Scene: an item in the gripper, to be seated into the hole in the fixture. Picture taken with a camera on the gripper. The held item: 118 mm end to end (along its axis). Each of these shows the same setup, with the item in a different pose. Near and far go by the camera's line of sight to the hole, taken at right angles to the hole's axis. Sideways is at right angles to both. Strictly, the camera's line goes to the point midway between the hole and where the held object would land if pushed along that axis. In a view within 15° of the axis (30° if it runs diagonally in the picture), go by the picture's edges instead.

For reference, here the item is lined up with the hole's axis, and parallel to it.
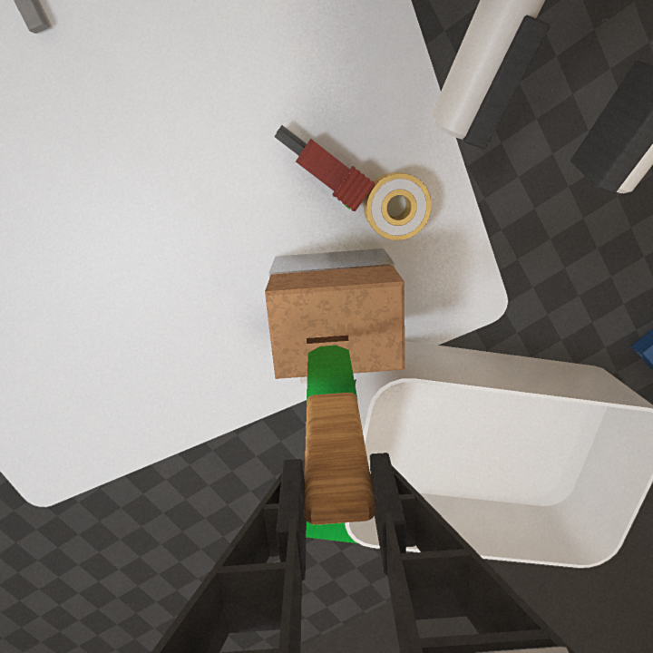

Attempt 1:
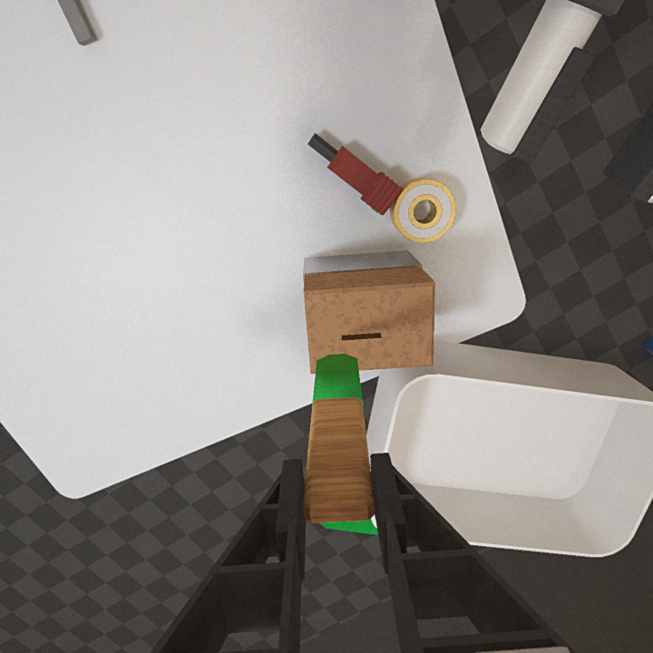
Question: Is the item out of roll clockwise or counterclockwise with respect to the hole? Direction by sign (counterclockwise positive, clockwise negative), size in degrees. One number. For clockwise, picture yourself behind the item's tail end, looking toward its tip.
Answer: 0
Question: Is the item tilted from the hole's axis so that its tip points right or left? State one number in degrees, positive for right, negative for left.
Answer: 2
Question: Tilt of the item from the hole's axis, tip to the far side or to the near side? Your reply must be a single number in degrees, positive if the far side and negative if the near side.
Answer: 3
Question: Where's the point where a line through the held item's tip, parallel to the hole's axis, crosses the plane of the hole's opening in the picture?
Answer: (335, 338)

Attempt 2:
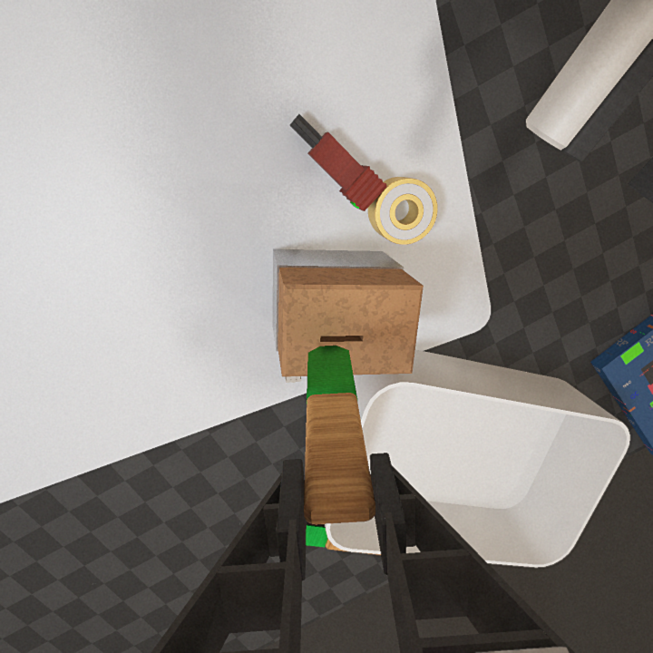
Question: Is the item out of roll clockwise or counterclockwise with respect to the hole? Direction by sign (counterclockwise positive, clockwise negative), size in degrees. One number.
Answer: 6
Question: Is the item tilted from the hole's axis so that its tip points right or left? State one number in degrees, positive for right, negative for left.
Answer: 7
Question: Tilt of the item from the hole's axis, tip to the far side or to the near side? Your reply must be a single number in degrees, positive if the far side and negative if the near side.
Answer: 3
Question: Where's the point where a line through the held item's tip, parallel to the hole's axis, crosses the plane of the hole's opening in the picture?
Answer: (327, 344)

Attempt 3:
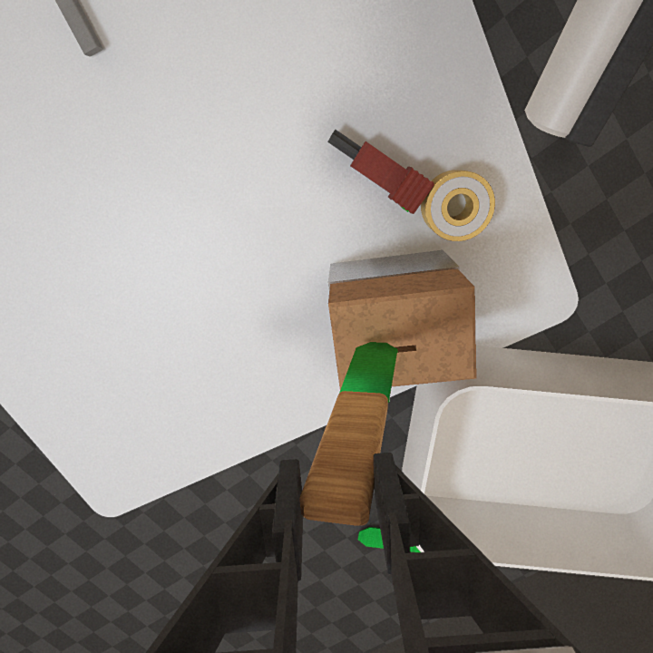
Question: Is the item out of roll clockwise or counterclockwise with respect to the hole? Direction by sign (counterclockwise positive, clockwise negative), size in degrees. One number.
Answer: -5
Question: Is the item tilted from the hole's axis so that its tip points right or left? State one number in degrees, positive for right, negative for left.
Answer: 10
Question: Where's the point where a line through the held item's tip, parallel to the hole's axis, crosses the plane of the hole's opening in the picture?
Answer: (378, 342)

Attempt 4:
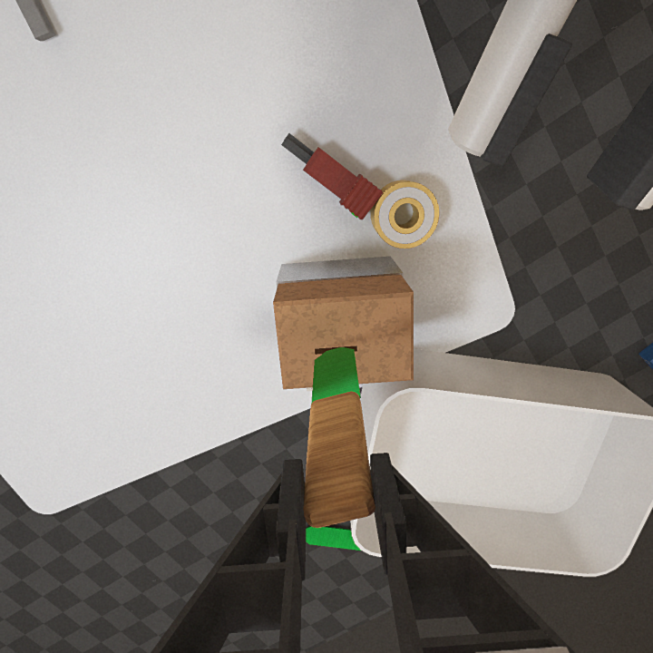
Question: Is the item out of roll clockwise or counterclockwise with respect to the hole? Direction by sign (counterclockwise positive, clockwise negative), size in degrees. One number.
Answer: 12
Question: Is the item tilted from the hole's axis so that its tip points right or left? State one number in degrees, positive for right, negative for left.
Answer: 2
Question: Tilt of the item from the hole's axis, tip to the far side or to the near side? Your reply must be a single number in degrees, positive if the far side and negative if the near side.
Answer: 1
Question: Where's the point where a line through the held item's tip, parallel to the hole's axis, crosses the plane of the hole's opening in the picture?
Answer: (333, 345)

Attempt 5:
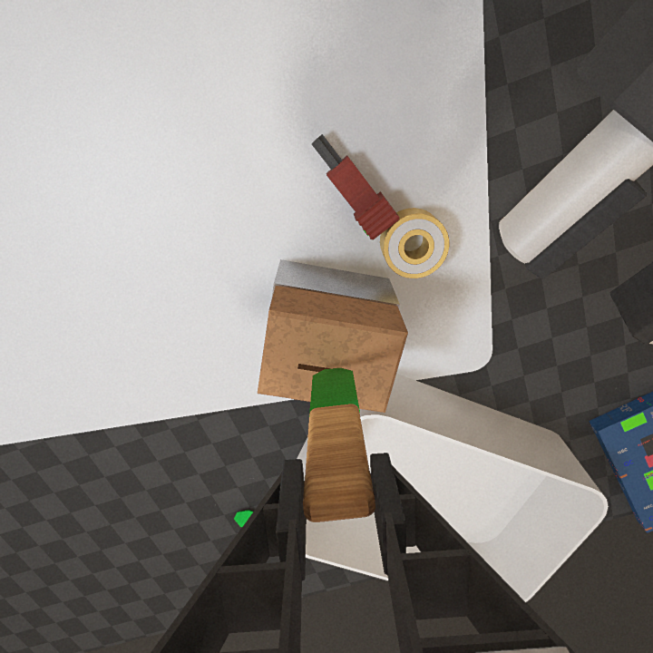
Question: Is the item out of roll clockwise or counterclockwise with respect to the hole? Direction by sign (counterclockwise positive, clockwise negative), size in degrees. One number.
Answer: 17
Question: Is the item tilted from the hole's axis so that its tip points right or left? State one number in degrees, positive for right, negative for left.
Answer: 0
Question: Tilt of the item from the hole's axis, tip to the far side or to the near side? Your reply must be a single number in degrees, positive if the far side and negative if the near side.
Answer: 11
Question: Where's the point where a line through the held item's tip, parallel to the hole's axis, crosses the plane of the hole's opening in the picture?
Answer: (332, 366)

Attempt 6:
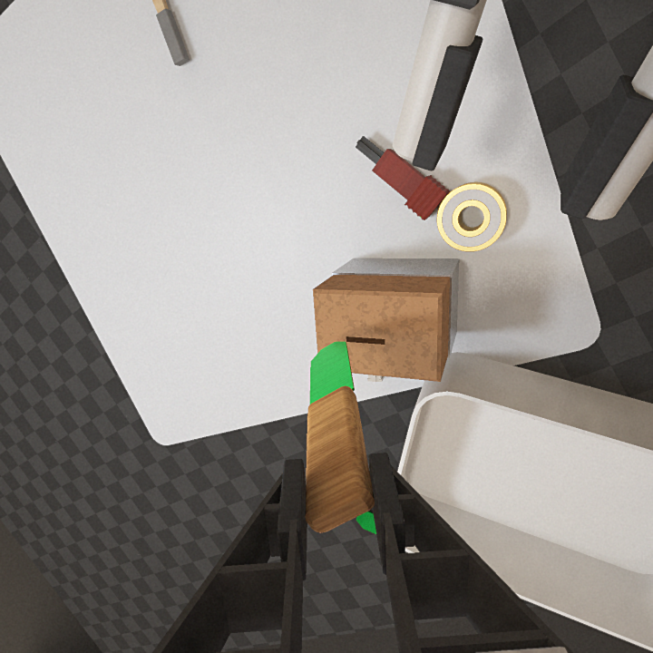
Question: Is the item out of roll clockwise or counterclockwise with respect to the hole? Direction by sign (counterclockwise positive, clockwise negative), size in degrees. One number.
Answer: 28
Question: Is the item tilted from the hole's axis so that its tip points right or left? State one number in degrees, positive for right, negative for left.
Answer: -22
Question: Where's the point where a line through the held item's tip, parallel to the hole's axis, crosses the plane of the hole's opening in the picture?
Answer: (344, 328)

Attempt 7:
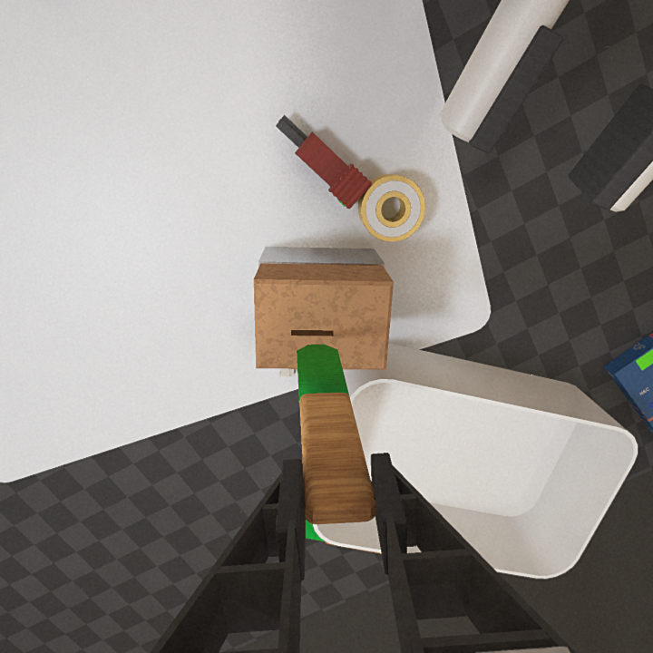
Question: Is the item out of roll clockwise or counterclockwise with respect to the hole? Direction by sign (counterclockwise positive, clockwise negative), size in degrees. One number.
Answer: 1
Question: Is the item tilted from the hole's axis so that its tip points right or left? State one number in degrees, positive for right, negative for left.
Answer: -2
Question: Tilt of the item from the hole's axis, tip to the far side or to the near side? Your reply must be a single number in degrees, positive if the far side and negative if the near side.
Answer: 0
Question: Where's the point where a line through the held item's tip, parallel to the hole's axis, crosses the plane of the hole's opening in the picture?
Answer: (316, 337)
